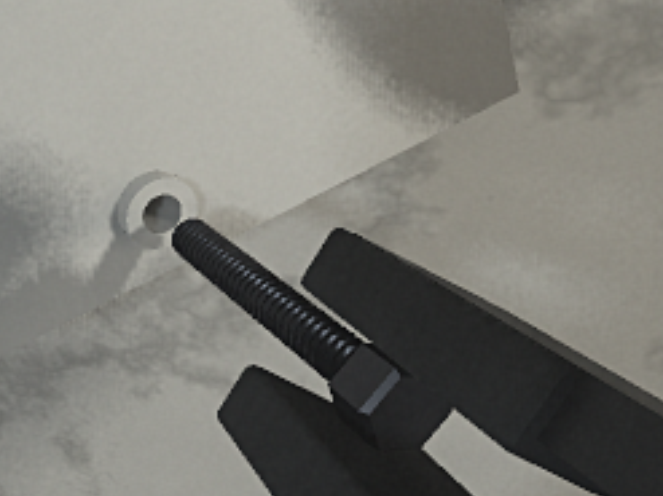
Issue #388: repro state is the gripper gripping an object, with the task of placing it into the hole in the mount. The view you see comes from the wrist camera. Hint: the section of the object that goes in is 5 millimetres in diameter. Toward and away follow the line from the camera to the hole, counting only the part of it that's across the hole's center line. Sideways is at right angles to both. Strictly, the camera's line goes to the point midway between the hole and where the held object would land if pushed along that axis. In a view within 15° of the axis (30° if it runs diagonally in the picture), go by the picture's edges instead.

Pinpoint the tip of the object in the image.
x=189, y=236
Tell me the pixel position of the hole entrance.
x=162, y=214
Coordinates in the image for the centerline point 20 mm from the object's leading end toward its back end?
x=287, y=315
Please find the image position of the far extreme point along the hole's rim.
x=176, y=225
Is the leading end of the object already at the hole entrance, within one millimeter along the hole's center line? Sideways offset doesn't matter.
no
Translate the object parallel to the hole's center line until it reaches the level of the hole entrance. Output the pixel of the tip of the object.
x=161, y=214
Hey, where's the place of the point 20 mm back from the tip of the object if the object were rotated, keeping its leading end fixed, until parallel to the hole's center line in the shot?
x=288, y=314
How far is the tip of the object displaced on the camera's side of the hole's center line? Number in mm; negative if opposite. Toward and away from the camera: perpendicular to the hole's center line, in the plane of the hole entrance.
0.0
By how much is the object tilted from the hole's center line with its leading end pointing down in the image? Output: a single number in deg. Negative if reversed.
0
